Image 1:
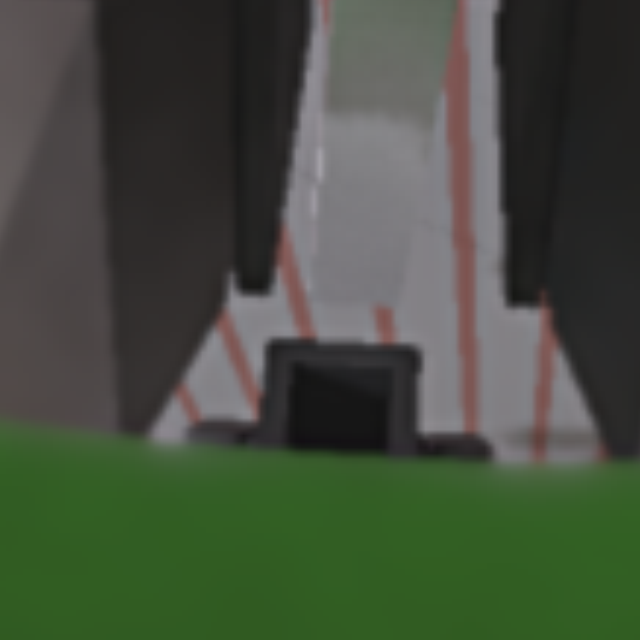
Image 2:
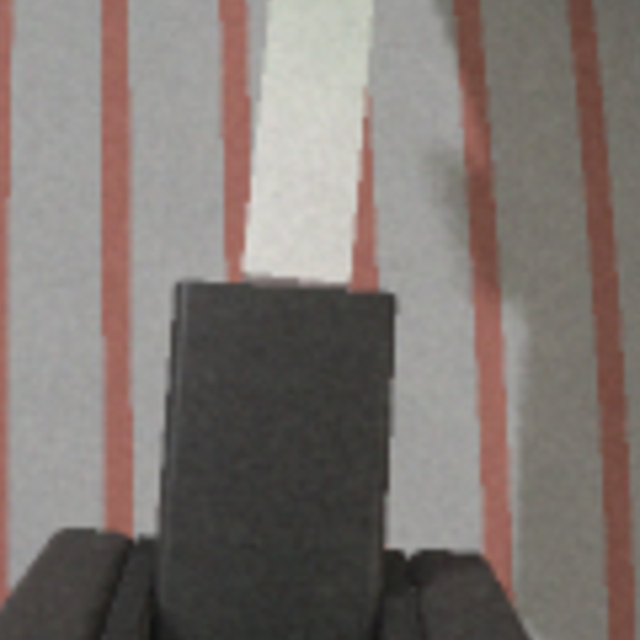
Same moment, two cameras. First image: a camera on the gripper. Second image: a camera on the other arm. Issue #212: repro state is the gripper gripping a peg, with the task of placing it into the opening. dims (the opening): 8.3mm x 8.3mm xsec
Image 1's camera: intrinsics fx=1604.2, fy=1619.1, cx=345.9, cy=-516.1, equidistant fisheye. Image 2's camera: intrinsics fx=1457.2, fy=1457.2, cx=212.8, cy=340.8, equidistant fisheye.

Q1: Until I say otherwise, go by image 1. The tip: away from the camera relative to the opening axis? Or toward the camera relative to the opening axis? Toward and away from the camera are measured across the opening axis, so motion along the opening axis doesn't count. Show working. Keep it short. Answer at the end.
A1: Image 1: tip at (355, 265), opening at (339, 411)
Image 2: tip at (293, 290), opening at (284, 311)
Let g be the gap along the axis, d the offset away from image 1's camera, and s the offset to the right in image 1
s ≈ 1.0 mm
In image 1 it looks 12.2 mm out along the axis: 0.35 g + 0.94 d - 0.01 s = 12.2
In image 2 it looks 1.5 mm out along the axis: 0.97 g - 0.23 d - 0.01 s = 1.5
Solving: g = 4.3 mm, d = 11.4 mm
Answer: away
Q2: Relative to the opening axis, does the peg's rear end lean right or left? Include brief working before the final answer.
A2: Tip at (355, 265)
30 mm back along its center line: (380, 77)
If it were straight, that would be at (362, 71)
The difference has a component of 18.3 px right
At about 15.03 px/mm, that's 18.3 / 15.03 = 1.2 mm
Its rear end leans asin(1.2 / 30) = 2° that way, so its tip points left
Answer: right
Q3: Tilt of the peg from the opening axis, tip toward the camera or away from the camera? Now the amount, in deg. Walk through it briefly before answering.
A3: Tip at (355, 265)
30 mm back along its center line: (380, 77)
If it were straight, that would be at (362, 71)
The difference has a component of 5.7 px toward the camera
At about 12.5 px/mm, that's 5.7 / 12.5 = 0.5 mm
Its rear end leans asin(0.5 / 30) = 1° that way, so its tip points away from the camera
Answer: away, 1°
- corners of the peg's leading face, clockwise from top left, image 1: (312, 224), (400, 228), (399, 307), (308, 302)
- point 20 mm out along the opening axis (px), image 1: (341, 313)
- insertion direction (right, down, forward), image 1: [-0.01, 0.80, 0.60]
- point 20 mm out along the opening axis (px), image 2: (300, 12)
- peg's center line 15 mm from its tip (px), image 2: (312, 89)
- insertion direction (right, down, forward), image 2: [-0.07, 0.98, -0.21]
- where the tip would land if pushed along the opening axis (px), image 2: (289, 350)
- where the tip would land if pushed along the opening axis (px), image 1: (354, 286)
